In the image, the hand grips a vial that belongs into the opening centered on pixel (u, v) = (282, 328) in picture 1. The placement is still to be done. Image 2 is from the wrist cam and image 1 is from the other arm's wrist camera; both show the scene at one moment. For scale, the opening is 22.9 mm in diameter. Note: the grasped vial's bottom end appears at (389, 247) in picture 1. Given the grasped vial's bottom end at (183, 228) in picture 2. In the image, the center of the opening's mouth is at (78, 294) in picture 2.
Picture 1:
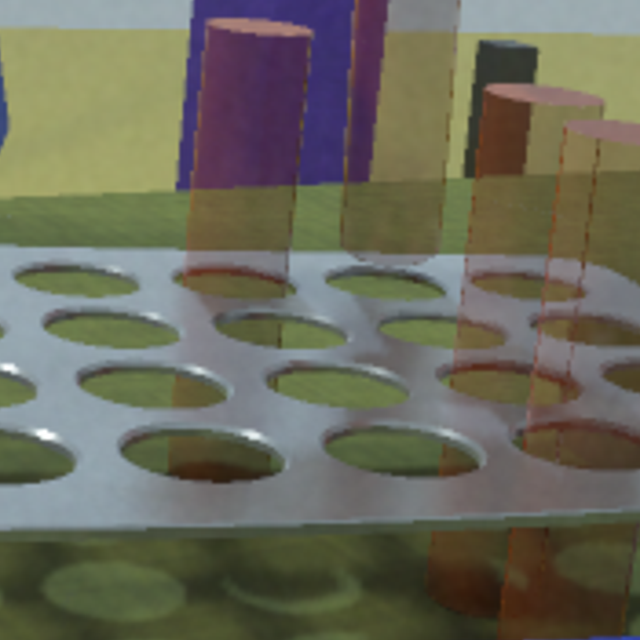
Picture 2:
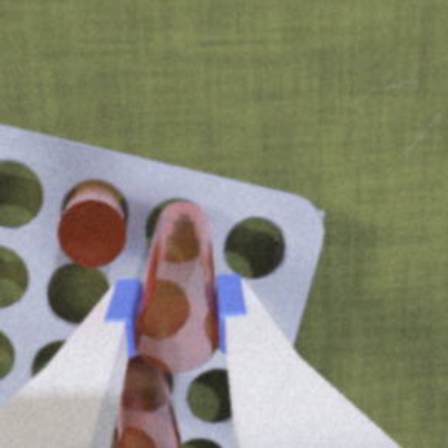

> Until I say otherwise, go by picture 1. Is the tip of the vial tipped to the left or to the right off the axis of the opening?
right
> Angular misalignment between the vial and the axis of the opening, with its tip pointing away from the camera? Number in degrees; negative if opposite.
10.9
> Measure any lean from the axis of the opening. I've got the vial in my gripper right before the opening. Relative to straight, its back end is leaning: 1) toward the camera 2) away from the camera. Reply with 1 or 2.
1
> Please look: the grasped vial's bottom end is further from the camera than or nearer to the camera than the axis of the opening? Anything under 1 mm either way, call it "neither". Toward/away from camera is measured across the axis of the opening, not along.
further
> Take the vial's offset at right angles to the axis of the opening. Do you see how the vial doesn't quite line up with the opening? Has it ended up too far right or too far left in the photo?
It's ended up too far right.
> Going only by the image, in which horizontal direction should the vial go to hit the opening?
Leftward
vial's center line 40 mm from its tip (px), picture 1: (404, 48)
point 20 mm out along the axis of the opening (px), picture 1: (293, 214)
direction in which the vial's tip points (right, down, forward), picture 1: [-0.06, 0.93, 0.35]
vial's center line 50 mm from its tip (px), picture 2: (180, 278)
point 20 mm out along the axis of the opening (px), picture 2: (76, 309)
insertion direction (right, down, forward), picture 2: [-0.12, -0.26, 0.96]
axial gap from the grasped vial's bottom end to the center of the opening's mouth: 6 mm
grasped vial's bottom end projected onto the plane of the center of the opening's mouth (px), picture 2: (181, 225)
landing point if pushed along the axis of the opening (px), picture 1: (386, 279)
